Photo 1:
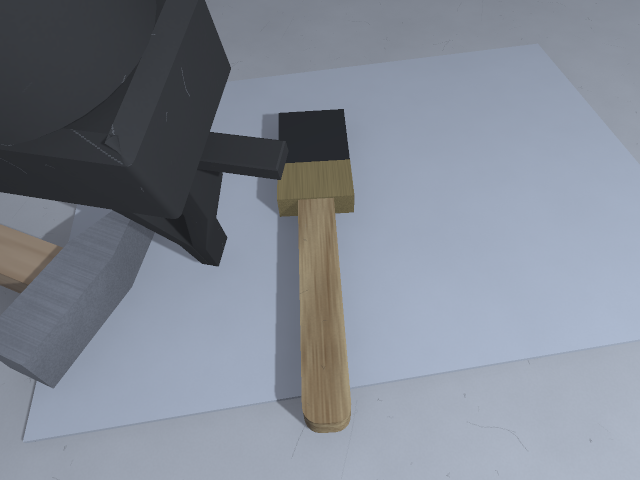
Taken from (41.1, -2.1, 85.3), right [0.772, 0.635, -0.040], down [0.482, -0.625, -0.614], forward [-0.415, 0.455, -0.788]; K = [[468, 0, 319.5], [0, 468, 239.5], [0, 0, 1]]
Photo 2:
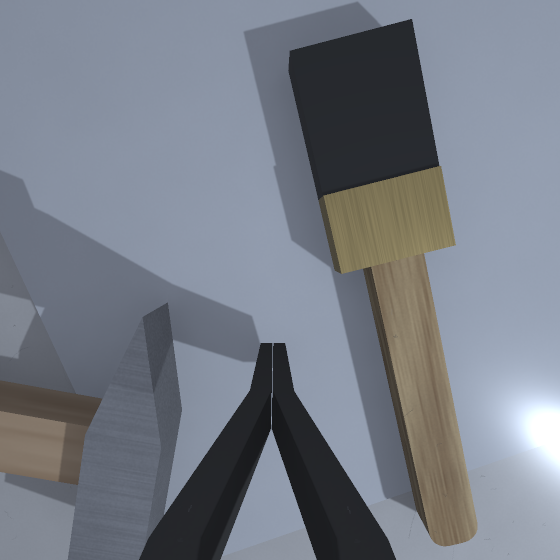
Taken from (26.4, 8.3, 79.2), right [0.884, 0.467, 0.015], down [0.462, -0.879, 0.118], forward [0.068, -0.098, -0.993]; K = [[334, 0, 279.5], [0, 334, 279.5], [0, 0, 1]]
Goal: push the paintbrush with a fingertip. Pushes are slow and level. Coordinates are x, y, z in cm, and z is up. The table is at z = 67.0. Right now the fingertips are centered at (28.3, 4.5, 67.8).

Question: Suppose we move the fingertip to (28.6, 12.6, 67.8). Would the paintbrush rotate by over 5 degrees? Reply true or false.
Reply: true

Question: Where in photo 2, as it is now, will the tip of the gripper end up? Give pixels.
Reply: (393, 154)

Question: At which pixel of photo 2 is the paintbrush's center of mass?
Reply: (393, 268)

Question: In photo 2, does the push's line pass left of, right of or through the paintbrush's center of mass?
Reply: Left of it

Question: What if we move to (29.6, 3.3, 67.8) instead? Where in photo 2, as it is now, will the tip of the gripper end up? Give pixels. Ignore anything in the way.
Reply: (288, 404)

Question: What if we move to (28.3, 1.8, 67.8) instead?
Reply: (238, 423)
